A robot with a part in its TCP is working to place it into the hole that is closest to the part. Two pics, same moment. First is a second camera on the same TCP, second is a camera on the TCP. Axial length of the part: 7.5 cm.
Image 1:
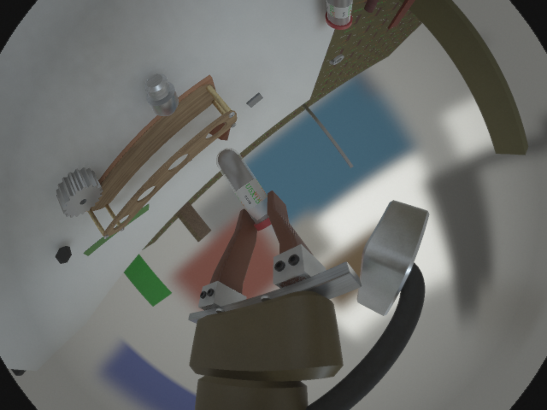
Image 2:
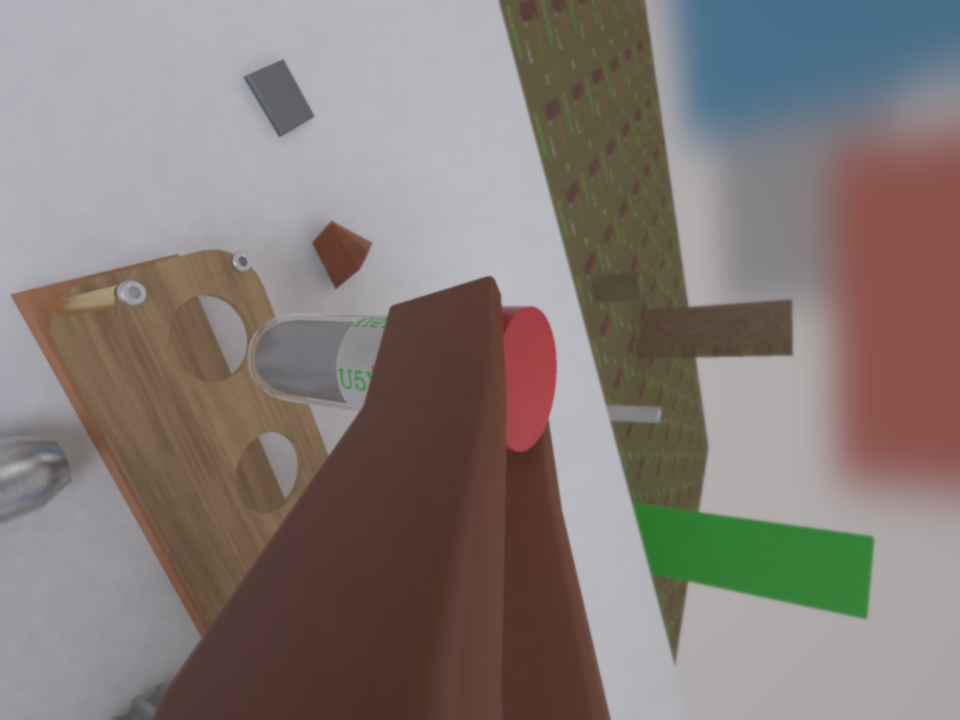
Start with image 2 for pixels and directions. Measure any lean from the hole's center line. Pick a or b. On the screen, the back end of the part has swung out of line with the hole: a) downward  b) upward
a

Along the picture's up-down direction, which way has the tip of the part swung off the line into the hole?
Upward

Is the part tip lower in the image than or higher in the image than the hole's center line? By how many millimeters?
lower, 6 mm

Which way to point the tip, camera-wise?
Toward the camera.

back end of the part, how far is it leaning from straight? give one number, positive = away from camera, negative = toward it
-3°

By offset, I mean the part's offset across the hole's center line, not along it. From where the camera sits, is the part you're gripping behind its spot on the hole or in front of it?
Behind

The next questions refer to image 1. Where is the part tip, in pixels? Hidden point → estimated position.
(222, 150)

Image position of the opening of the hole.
(216, 131)

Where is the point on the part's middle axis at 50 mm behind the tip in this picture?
(253, 197)

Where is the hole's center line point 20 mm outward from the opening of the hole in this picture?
(230, 148)

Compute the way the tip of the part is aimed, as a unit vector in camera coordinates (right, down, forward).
[-0.55, -0.83, -0.11]

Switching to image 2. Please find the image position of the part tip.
(268, 354)

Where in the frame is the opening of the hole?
(213, 338)

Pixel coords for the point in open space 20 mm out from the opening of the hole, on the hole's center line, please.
(262, 332)

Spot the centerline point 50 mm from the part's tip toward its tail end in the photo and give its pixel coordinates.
(419, 368)

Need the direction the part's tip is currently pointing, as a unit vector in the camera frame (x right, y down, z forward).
[-0.85, -0.06, 0.52]

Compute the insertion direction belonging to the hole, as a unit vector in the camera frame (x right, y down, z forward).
[-0.87, 0.05, 0.49]

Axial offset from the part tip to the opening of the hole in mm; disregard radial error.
17 mm

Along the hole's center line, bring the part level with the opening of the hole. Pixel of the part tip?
(228, 358)

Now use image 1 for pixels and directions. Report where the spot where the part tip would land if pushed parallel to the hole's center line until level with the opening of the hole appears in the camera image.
(210, 136)
